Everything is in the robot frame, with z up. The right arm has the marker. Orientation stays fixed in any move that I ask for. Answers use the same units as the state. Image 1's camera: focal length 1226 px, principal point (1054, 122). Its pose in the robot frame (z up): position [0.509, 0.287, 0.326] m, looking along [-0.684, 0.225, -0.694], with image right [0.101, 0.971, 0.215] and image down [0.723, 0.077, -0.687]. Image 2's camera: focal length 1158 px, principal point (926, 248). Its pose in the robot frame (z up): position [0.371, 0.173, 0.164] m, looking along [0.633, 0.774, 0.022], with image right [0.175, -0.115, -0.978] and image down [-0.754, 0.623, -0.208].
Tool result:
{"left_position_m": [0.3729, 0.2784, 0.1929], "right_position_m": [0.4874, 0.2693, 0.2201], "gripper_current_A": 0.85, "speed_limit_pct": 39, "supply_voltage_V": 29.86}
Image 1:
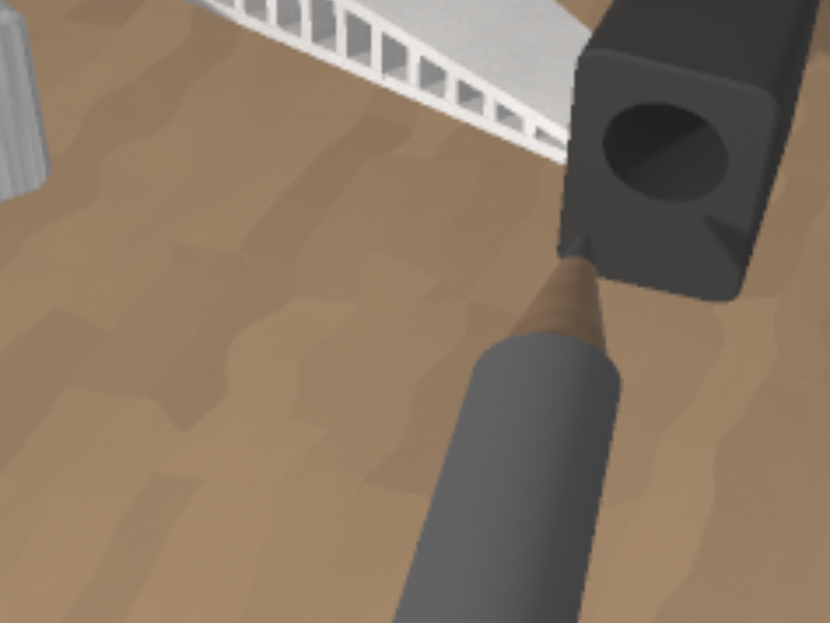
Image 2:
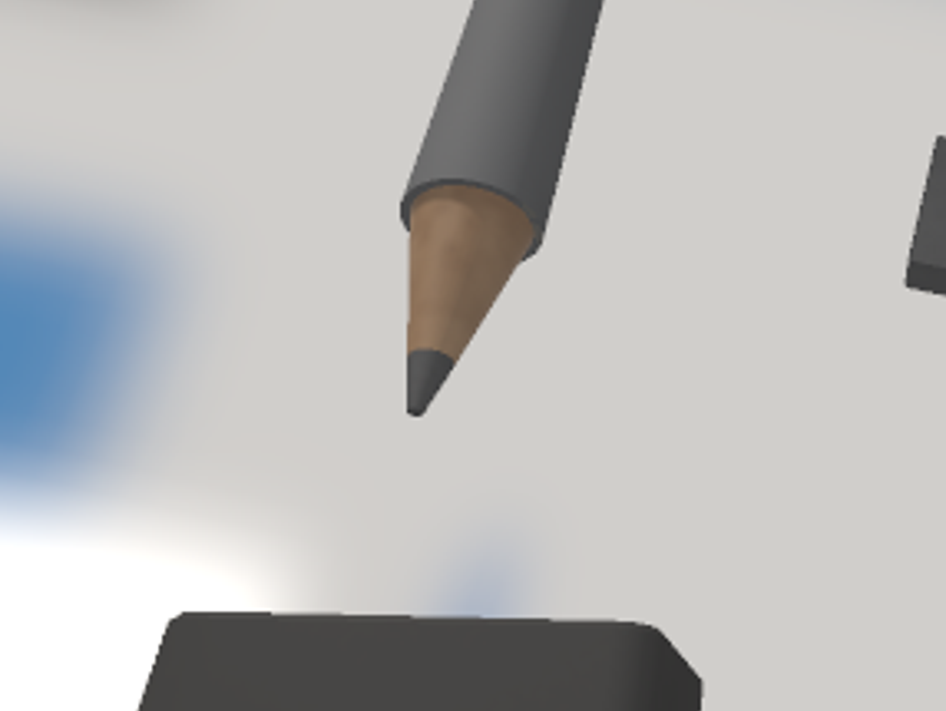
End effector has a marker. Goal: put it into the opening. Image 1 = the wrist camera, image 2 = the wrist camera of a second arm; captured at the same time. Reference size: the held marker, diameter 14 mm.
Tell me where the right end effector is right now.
[0.4874, 0.2693, 0.2201]
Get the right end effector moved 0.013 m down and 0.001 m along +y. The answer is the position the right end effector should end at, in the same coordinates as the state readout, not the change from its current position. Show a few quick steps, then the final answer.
Now at [0.4874, 0.2693, 0.2201]
Move by [0.0000, 0.0010, -0.0130]
x: 0.4874 + 0.0000 = 0.4874
y: 0.2693 + 0.0010 = 0.2703
z: 0.2201 - 0.0130 = 0.2071
=> [0.4874, 0.2703, 0.2071]
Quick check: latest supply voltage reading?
29.86 V
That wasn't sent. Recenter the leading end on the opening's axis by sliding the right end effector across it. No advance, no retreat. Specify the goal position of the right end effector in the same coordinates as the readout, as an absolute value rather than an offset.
[0.4883, 0.2734, 0.2186]
